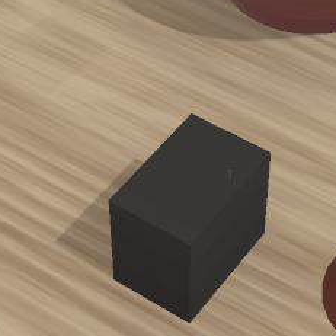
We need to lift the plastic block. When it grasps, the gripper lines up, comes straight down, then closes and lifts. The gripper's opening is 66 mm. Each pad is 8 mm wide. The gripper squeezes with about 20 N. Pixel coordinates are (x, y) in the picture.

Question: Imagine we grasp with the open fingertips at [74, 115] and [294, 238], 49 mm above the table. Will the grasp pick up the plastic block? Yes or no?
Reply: No
